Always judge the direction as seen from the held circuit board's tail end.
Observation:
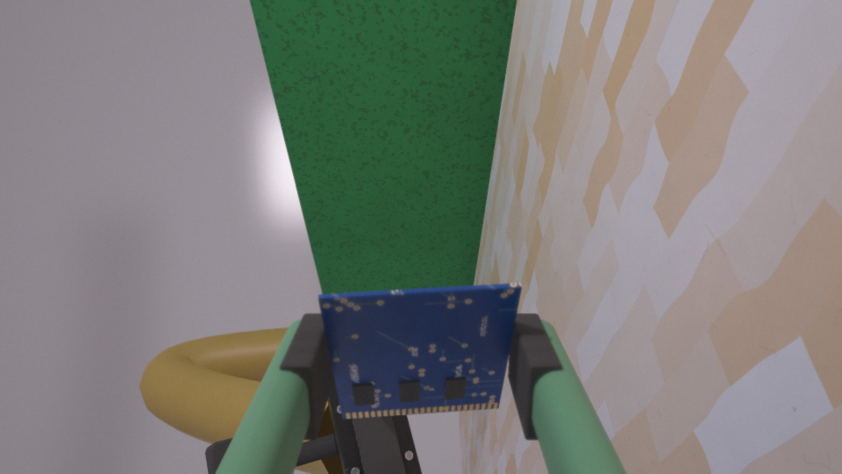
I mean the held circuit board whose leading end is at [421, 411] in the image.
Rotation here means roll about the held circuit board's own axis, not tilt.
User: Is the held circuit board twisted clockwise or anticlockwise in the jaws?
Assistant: anticlockwise
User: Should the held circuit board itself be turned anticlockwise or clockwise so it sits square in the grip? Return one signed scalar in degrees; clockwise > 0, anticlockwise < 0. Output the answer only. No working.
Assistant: 4
